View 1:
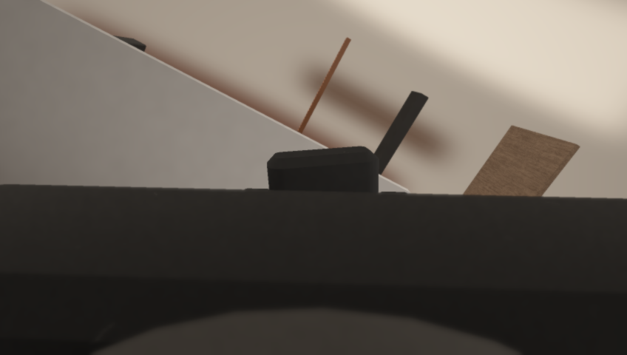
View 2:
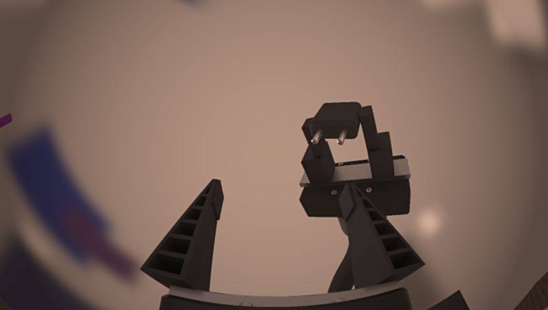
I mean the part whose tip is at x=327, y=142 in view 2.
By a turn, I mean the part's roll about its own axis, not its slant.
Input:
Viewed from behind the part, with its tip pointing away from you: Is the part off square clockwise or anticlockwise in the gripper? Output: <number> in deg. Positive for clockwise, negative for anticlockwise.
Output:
-10
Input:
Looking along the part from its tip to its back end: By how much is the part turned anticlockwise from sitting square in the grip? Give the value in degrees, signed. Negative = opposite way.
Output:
-10
